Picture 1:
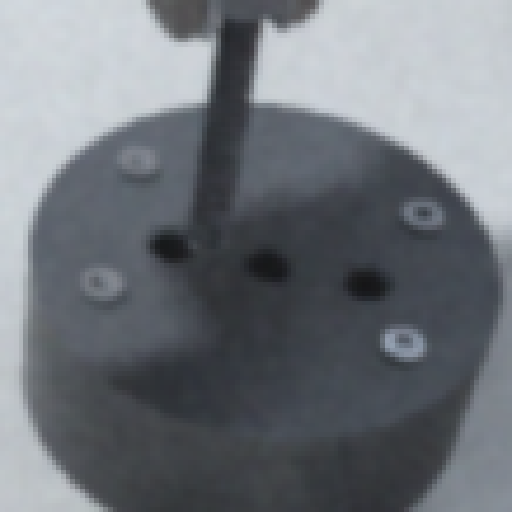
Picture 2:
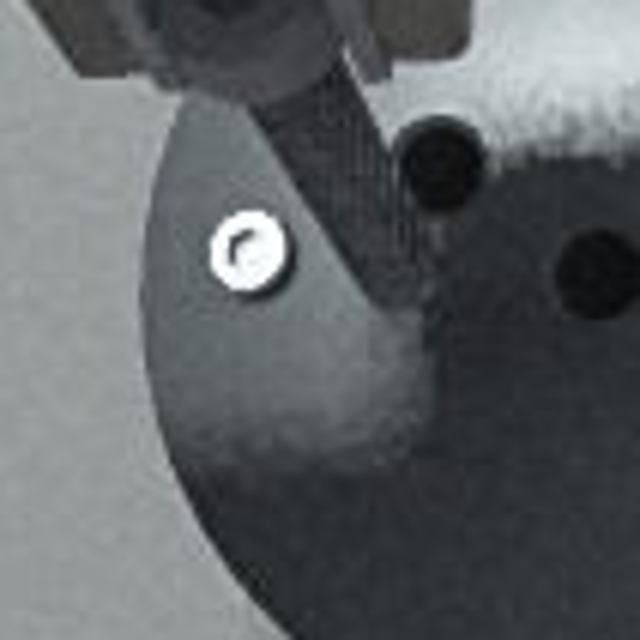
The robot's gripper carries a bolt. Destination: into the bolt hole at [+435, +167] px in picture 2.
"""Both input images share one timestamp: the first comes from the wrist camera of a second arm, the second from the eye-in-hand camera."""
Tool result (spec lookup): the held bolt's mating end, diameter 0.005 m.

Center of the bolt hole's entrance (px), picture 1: x=171, y=243
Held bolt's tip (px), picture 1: x=207, y=241
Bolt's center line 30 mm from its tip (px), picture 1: x=243, y=4
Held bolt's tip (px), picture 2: x=400, y=272
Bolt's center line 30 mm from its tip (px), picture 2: x=262, y=22
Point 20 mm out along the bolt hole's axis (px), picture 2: x=329, y=70
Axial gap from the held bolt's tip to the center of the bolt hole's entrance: 7.6 mm
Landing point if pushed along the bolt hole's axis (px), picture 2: x=437, y=297
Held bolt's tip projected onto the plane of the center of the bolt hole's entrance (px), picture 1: x=200, y=287
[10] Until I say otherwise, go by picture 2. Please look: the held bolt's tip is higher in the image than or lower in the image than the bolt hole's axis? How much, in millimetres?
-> Lower, 7.8 mm
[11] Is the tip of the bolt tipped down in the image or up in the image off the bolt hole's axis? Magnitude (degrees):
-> Down, 9 degrees
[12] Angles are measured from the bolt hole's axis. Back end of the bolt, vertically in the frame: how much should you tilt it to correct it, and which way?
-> 9°, down
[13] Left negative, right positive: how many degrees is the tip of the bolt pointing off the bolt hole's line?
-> -5°
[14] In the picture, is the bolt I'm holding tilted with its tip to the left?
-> Yes
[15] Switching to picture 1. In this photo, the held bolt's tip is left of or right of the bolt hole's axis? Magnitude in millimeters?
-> Right, 4.2 mm
